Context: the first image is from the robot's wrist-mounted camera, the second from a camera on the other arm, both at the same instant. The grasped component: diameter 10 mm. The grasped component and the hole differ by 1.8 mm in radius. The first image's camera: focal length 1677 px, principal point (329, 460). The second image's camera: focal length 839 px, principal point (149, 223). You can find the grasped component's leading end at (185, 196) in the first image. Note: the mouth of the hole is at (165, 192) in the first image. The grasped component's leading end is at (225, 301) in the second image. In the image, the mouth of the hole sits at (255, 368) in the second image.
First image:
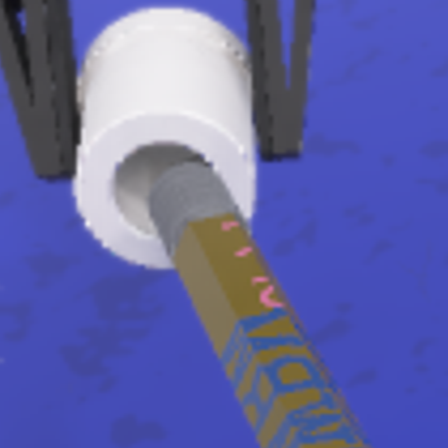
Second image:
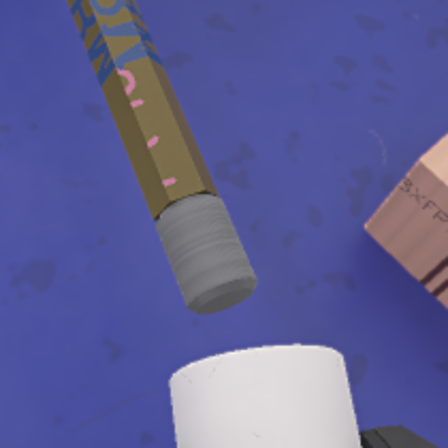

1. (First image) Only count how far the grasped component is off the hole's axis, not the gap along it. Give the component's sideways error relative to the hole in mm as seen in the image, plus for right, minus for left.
+2 mm
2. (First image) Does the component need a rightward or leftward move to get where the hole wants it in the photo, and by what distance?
Leftward, 2 mm
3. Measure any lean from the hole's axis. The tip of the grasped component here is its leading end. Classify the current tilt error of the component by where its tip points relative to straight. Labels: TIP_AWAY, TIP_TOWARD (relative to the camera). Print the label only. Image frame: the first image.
TIP_AWAY
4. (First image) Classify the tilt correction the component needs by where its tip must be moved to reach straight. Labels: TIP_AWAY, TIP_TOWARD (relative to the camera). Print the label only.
TIP_TOWARD
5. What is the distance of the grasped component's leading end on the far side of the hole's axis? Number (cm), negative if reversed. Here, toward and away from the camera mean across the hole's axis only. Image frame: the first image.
-0.4
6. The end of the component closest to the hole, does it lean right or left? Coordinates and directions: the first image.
It leans left.
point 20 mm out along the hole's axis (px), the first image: (163, 272)
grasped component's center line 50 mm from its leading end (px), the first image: (299, 413)
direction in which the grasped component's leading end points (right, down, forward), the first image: [-0.29, -0.55, 0.78]
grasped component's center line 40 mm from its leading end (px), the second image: (126, 63)
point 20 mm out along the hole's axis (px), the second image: (233, 231)
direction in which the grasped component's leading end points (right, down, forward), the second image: [0.34, 0.87, -0.37]
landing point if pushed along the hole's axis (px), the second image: (234, 364)
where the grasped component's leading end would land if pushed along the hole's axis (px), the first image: (186, 164)
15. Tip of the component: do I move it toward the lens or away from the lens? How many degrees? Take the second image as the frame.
Toward the lens, 2°
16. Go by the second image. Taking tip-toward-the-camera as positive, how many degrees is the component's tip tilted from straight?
-2 degrees
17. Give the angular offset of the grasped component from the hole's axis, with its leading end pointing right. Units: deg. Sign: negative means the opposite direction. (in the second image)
13
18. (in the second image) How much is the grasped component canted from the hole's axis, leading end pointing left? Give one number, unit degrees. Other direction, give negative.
-13
